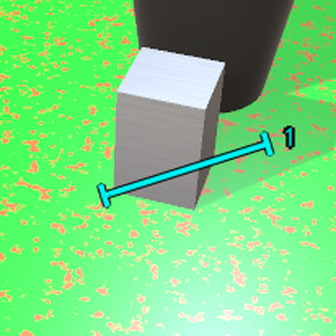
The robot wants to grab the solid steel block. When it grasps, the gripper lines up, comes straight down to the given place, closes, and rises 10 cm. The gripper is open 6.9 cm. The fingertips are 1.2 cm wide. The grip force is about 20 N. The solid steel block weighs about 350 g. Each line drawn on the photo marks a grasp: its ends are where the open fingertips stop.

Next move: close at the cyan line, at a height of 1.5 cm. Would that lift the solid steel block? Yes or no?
No
